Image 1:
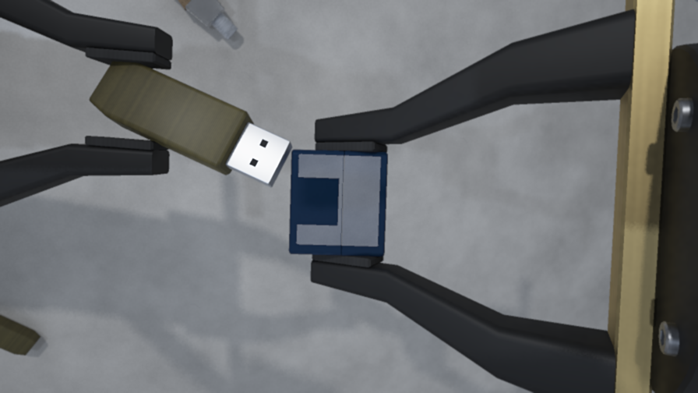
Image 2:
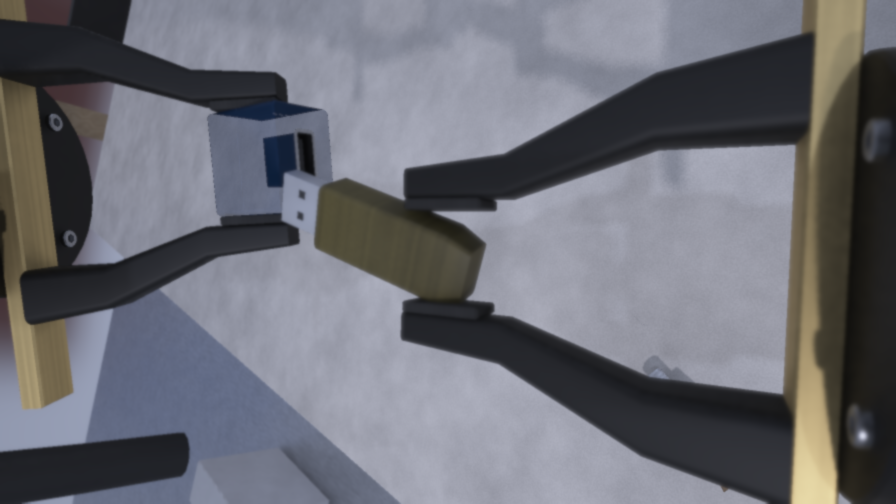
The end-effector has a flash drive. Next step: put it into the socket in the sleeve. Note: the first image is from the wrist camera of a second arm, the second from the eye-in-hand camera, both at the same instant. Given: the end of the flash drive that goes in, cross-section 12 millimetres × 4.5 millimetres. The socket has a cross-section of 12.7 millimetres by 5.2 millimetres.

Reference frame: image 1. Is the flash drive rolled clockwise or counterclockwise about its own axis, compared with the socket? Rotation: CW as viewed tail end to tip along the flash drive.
Counterclockwise
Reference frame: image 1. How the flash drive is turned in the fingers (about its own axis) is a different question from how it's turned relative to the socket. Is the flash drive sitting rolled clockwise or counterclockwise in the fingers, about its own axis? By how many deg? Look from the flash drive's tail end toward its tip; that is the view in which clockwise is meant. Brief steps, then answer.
Across its tip, its midline runs from (270, 186) to (292, 143)
Square in the fingers, that would run from (272, 187) to (290, 142)
So it's rolled about 18° counterclockwise
Answer: 18 degrees counterclockwise
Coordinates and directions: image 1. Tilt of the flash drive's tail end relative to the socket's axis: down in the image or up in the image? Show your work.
Tip at (281, 165)
30 mm back along its center line: (174, 116)
If it were straight, that would be at (159, 161)
The difference has a component of 46.6 px up in the image
At about 4.03 px/mm, that's 46.6 / 4.03 = 11.6 mm
Its tail end leans asin(11.6 / 30) = 23° that way, so its tip points down in the image
Answer: Up
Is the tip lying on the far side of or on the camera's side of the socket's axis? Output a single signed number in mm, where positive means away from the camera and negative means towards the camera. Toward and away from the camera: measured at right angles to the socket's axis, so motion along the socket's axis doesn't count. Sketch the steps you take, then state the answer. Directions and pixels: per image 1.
Image 1: tip at (281, 165), socket at (294, 200)
Image 2: tip at (289, 194), socket at (306, 158)
Let g be the gap along the axis, d the offset away from image 1's camera, and s the offset downward in image 1
s ≈ -9.0 mm
In image 1 it looks 3.4 mm out along the axis: 0.99 g - 0.11 d = 3.4
In image 2 it looks -5.4 mm out along the axis: 0.72 g + 0.69 d + 0.1 s = -5.4
Solving: g = 2.4 mm, d = -9.1 mm
Answer: -9.1
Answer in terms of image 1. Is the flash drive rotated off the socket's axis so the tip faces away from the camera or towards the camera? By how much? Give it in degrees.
6 degrees towards
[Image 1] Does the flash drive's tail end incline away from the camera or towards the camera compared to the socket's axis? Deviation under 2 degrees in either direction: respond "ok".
Away
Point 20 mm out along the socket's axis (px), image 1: (220, 198)
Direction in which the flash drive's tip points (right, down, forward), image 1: [0.91, 0.42, -0.06]
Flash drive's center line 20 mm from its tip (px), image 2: (358, 224)
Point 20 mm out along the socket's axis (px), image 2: (370, 150)
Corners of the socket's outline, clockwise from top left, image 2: (296, 131), (311, 133), (315, 184), (300, 184)
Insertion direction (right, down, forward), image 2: [-0.87, 0.01, 0.49]
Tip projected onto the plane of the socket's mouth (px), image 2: (281, 195)
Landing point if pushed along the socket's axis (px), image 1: (291, 165)
